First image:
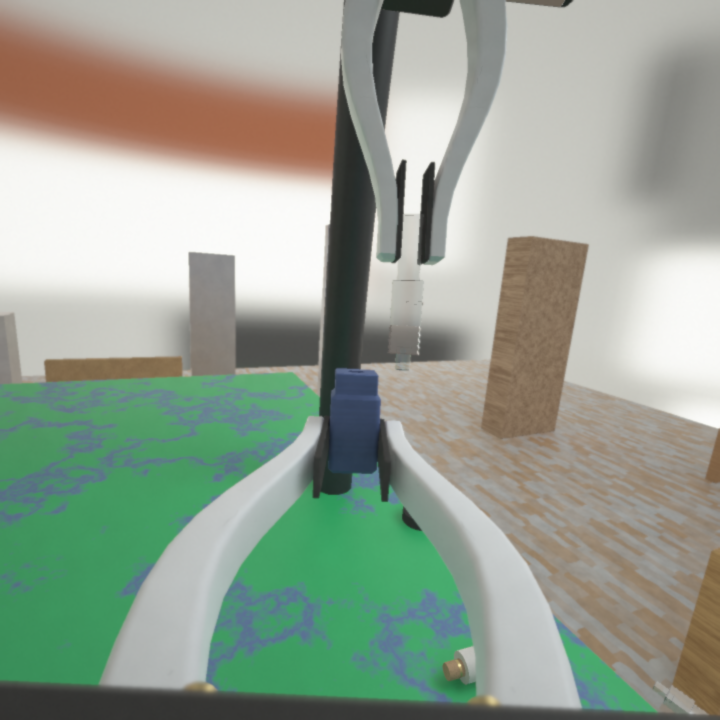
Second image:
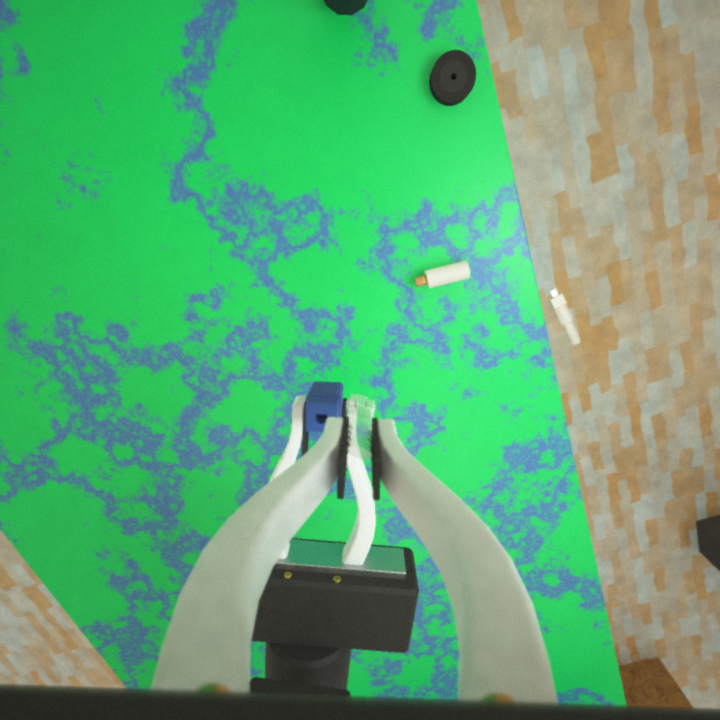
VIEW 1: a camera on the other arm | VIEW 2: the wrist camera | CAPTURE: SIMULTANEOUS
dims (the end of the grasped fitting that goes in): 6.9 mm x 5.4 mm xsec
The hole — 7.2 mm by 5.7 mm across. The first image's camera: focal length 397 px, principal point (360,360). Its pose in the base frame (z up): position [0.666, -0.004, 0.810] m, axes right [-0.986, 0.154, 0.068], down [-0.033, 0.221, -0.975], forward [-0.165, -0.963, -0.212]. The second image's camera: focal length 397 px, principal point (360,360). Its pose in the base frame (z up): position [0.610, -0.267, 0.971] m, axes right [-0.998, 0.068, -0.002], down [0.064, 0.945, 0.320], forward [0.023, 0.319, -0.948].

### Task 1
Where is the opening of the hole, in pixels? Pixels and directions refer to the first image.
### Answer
(356,371)
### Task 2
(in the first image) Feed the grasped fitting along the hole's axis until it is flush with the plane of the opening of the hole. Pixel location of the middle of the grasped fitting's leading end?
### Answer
(402,370)
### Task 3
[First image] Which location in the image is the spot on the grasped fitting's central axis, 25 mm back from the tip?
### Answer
(405,315)
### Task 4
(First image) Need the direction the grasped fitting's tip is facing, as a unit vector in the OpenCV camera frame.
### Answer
[-0.05, 0.99, 0.10]
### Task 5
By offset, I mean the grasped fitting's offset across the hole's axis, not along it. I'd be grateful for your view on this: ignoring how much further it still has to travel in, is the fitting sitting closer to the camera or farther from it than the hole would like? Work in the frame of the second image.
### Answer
closer
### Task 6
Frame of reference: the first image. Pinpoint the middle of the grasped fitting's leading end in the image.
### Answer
(402,369)
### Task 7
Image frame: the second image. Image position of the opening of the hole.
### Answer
(321,417)
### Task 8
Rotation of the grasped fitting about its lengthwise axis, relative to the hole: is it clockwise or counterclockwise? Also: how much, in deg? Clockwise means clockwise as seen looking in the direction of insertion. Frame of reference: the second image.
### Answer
16° clockwise
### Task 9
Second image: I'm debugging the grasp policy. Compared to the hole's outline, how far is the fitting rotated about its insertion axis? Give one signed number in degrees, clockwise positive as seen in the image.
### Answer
16°
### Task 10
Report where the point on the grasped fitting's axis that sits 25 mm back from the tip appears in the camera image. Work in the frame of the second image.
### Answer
(360,413)
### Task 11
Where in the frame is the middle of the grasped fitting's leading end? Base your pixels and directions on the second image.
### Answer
(360,398)
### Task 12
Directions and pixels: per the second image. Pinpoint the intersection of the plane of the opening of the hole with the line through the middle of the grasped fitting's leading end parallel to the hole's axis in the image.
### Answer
(360,398)
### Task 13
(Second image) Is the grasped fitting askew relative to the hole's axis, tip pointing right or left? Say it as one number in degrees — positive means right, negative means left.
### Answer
0
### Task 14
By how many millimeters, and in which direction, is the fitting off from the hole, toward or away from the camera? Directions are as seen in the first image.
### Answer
14.9 mm away from the camera
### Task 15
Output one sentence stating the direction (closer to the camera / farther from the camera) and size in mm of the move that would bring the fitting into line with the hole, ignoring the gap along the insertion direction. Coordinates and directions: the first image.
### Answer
Move it 14.9 mm closer to the camera.
